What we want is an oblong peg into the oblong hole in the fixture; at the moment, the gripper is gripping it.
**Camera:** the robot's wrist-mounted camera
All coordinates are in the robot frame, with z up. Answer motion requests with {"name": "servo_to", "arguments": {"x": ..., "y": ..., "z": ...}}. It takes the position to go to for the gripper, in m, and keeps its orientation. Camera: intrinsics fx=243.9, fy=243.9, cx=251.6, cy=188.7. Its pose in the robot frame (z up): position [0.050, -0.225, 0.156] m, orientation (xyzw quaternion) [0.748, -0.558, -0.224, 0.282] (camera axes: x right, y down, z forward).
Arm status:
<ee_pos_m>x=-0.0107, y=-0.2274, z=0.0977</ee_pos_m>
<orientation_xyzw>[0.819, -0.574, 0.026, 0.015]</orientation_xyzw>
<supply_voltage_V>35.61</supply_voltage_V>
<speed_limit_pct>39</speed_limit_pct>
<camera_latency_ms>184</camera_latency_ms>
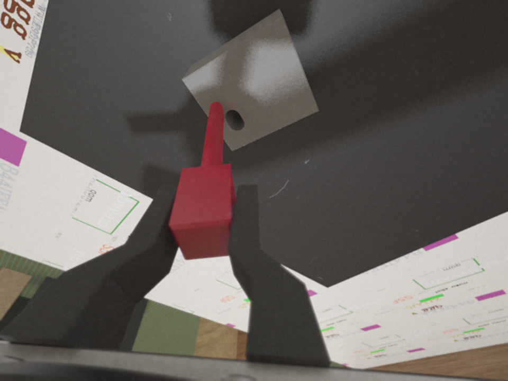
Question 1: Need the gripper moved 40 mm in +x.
{"name": "servo_to", "arguments": {"x": 0.0293, "y": -0.2274, "z": 0.0977}}
